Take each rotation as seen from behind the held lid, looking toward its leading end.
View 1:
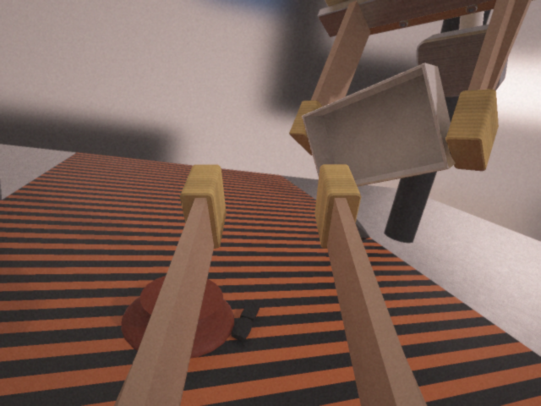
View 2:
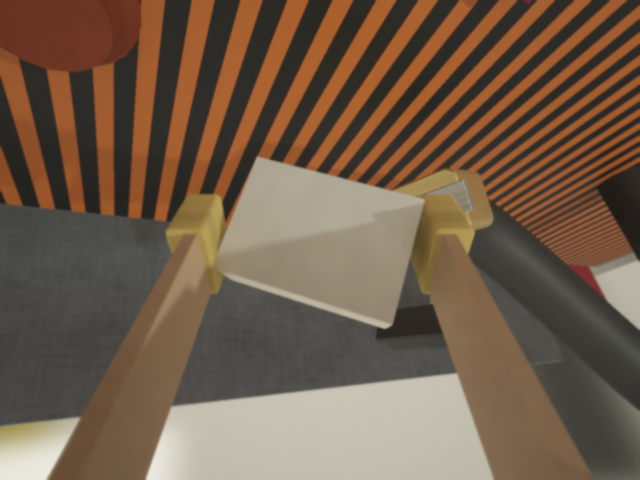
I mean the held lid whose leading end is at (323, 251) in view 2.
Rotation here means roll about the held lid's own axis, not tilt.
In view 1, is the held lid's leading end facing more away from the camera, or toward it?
toward
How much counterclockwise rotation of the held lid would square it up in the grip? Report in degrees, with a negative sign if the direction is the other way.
+18
